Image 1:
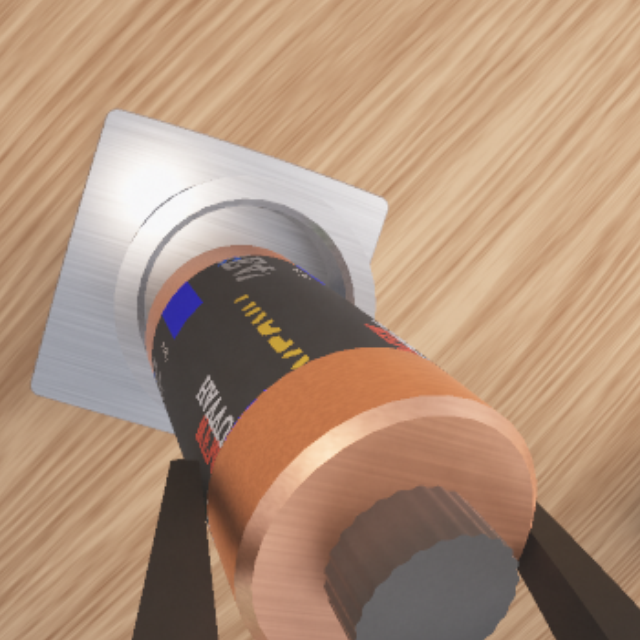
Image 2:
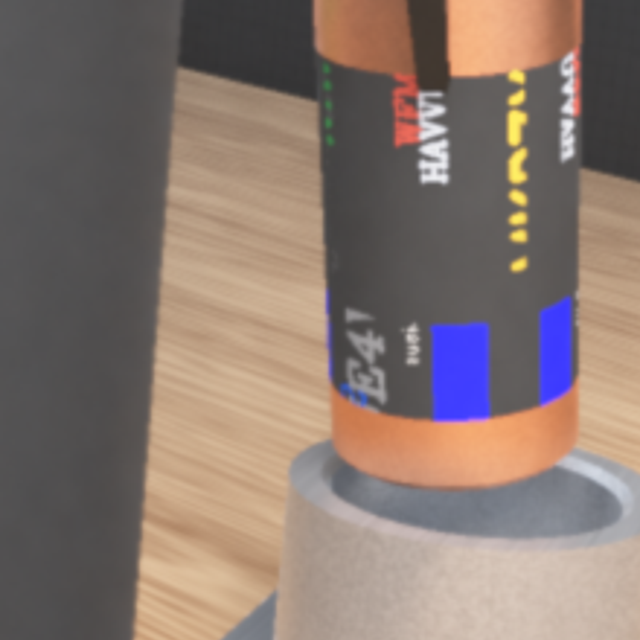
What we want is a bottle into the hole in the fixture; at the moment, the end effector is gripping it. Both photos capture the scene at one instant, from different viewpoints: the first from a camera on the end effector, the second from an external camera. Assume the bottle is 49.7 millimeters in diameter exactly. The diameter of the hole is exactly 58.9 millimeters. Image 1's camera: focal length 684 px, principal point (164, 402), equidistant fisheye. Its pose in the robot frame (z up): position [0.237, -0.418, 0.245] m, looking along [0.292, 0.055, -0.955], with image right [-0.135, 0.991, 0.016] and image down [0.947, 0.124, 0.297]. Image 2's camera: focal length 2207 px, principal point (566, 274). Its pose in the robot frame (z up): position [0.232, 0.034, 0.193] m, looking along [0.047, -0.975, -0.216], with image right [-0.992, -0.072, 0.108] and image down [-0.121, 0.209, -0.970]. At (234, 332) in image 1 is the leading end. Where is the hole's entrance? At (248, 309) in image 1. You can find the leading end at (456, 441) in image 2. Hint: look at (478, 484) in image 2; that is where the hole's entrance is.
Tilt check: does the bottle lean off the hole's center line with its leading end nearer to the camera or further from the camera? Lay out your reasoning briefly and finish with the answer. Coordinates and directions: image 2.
If it were straight, the bottle would be seen about 73° from end-on
It's seen about 65° from end-on
Its rear end leans 73 - 65 = 8° nearer to the camera, so its leading end points further from the camera
Final answer: further
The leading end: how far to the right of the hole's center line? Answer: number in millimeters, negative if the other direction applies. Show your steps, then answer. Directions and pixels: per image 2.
Leading end at (456, 441), hole at (478, 484)
Gap along the axis ≈ 7.2 mm
Pushed straight in, it lands at (452, 475)
Its miss has a component of 26.4 px to the left
Scale that way ≈ 4.97 px/mm
Offset = 26.4 / 4.97 = 5.3 mm
Final answer: -5.3
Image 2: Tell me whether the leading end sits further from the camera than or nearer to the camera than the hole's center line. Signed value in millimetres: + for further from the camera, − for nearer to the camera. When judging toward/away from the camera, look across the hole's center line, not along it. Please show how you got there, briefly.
Image 2: leading end at (456, 441), hole at (478, 484)
Image 1: leading end at (234, 332), hole at (248, 309)
Let g be the gap along the axis, d the offset away from image 2's camera, and s the offset to the right in image 2
s ≈ -5.3 mm
In image 2 it looks 8.2 mm out along the axis: 0.95 g + 0.31 d = 8.2
In image 1 it looks -6.8 mm across the axis (right is positive): -0.73 d + 0.68 s = -6.8
Solving: g = 7.2 mm, d = 4.4 mm
Final answer: 4.4
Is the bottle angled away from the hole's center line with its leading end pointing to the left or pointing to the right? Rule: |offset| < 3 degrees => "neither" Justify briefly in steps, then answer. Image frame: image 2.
Leading end at (456, 441)
50 mm back along its center line: (451, 206)
If it were straight, that would be at (480, 198)
The difference has a component of 28.1 px to the left
At about 5.13 px/mm, that's 28.1 / 5.13 = 5.5 mm
Its rear end leans asin(5.5 / 50) = 6° that way, so its leading end points to the right
Final answer: right
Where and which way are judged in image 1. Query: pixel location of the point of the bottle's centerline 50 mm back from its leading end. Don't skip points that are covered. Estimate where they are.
(291, 407)
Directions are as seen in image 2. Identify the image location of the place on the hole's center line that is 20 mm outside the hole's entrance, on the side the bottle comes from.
(488, 388)
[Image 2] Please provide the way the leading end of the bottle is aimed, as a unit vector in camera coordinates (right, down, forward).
[0.00, 0.94, 0.35]
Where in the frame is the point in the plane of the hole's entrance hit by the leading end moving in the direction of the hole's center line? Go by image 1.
(231, 327)
